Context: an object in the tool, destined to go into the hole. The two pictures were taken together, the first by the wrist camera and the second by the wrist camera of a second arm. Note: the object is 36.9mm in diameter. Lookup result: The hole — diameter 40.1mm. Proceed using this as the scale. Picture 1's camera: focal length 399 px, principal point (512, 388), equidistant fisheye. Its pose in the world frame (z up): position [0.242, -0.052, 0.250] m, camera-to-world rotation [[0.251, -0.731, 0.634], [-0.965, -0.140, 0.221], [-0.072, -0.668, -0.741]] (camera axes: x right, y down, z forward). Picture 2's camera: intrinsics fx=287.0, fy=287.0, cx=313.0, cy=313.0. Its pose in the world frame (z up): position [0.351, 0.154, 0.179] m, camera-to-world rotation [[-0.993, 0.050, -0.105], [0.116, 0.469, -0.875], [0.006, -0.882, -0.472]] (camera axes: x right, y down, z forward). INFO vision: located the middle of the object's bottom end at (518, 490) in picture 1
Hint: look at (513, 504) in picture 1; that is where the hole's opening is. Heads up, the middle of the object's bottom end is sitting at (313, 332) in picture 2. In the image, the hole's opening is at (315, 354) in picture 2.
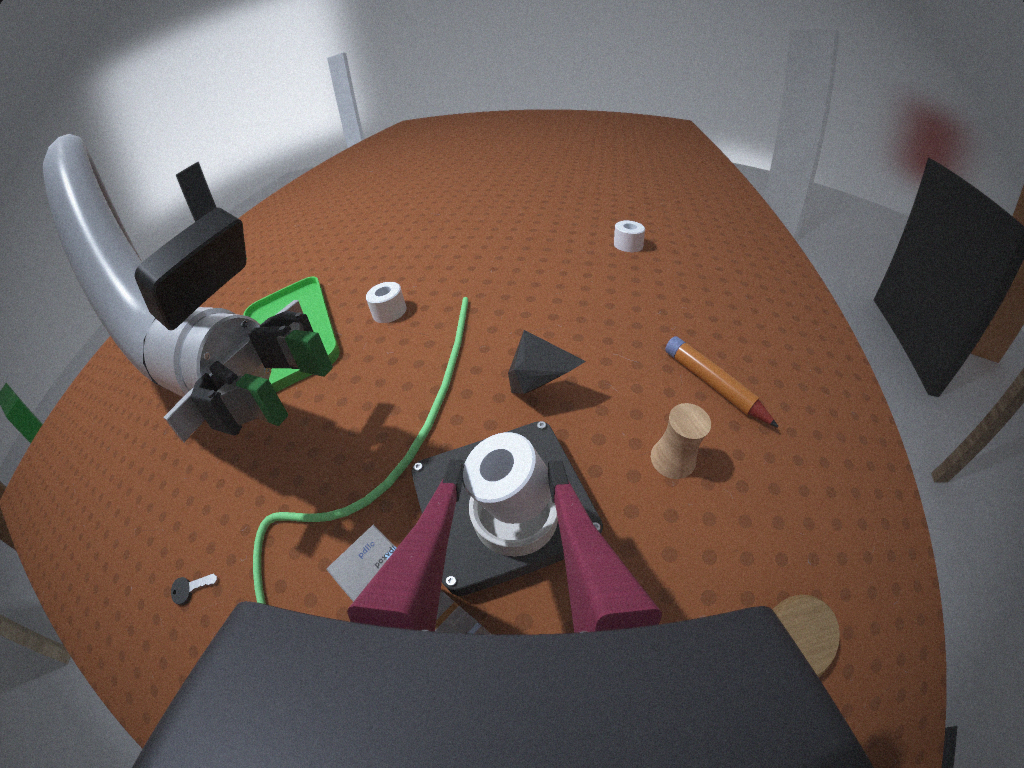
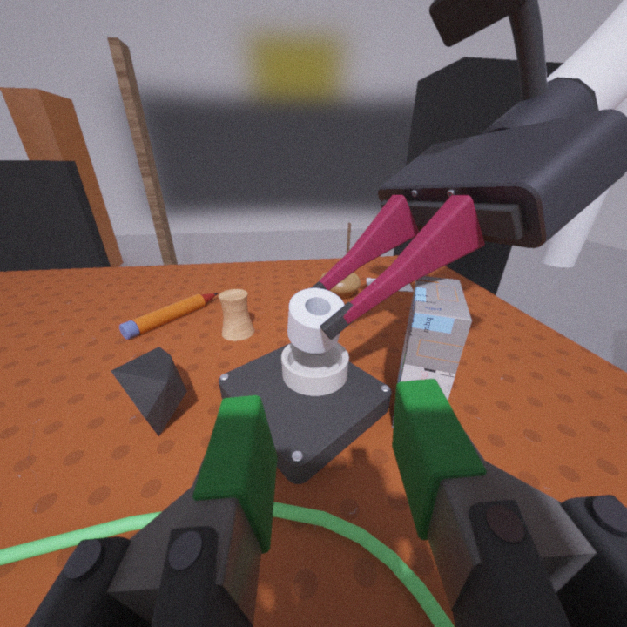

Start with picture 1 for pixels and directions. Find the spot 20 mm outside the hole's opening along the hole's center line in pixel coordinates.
(510, 487)

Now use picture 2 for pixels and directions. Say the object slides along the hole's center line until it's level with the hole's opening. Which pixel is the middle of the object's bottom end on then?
(313, 352)

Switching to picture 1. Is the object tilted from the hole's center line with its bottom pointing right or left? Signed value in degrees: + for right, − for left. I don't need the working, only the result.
19

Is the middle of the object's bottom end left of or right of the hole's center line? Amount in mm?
3.8 mm right

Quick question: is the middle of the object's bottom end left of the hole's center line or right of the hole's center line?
Right

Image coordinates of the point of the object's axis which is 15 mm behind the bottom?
(506, 476)

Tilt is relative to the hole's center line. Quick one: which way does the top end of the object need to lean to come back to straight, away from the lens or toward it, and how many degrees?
Toward the lens, 3°

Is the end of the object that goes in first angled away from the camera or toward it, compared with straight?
toward

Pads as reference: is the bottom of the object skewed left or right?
Right

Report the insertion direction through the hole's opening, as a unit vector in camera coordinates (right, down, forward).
[0.07, 0.67, 0.74]

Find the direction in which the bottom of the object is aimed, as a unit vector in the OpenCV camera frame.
[0.39, 0.63, 0.68]

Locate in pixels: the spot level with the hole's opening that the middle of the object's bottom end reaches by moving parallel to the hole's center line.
(520, 504)

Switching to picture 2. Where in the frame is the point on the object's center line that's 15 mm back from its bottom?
(315, 317)

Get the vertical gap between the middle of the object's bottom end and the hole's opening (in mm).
17.3

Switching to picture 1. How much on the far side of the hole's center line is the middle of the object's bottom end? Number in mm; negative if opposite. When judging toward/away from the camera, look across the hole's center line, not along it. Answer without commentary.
-0.6

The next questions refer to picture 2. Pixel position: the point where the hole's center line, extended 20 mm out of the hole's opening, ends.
(315, 331)

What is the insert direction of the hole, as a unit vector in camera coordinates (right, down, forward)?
[-0.01, 0.88, 0.47]
